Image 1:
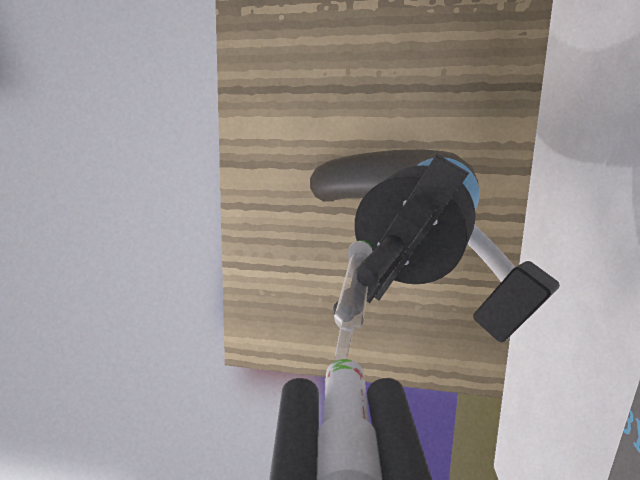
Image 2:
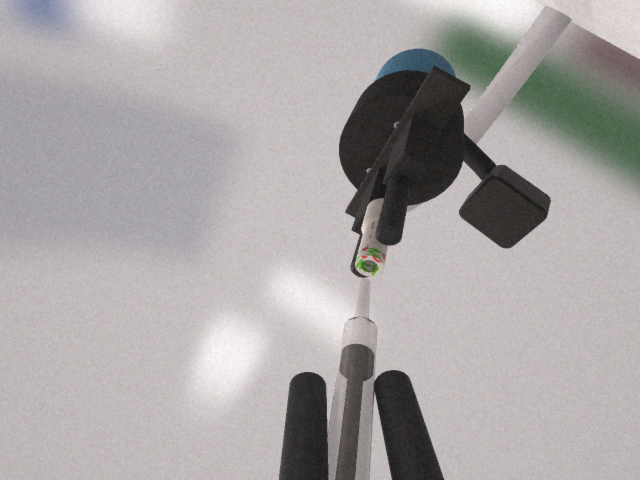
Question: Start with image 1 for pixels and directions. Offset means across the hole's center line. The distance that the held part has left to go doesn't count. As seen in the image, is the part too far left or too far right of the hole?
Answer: Too far left
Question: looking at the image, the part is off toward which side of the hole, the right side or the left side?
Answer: the left side
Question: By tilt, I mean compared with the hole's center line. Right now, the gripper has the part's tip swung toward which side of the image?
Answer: Left
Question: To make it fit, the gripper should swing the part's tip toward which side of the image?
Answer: Right
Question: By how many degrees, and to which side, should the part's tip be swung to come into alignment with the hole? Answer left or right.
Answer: 8 degrees, right
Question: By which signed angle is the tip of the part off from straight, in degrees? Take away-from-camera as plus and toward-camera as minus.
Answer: +2°
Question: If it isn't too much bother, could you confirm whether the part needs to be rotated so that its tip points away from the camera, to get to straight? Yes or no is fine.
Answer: No
